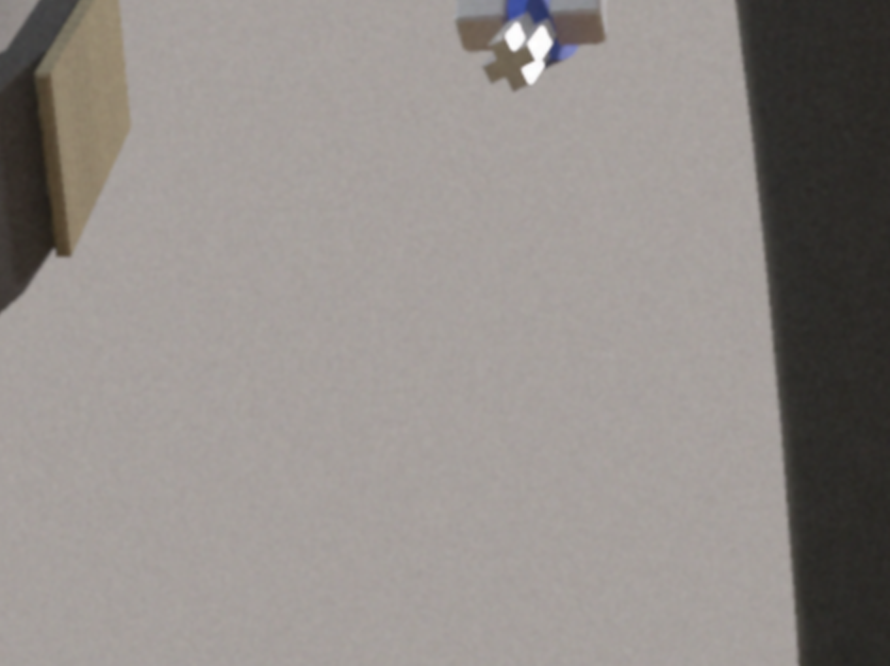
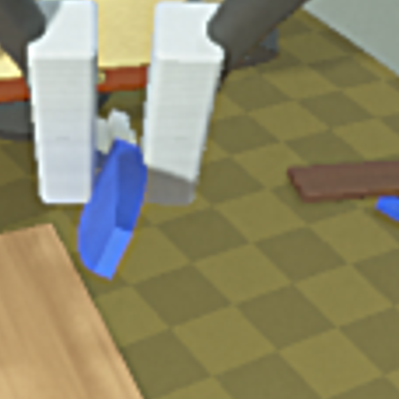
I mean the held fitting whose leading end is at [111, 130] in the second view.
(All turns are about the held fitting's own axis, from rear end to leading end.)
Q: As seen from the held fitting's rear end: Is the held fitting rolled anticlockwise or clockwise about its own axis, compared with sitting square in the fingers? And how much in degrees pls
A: 22 deg clockwise
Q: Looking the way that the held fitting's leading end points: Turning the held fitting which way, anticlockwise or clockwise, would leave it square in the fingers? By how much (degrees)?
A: 22 deg anticlockwise
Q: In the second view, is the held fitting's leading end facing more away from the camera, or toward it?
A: away
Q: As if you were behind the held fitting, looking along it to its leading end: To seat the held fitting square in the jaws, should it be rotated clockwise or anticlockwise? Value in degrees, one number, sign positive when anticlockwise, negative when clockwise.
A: 22
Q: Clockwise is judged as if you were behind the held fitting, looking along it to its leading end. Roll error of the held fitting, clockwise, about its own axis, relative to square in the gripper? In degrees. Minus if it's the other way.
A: 22
